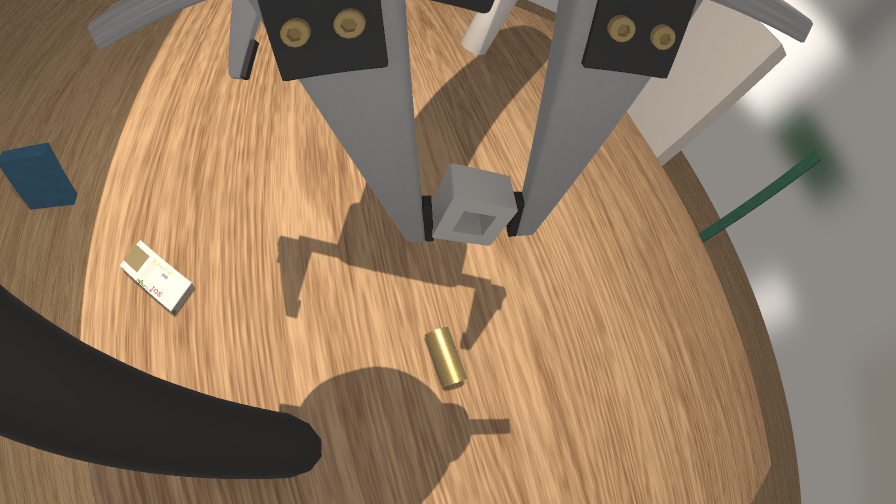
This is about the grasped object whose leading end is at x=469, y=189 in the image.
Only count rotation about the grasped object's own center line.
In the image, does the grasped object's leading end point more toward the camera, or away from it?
away

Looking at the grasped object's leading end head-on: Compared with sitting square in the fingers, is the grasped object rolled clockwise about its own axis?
no

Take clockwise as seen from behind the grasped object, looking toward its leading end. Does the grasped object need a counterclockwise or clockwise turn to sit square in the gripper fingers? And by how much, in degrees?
20° counterclockwise
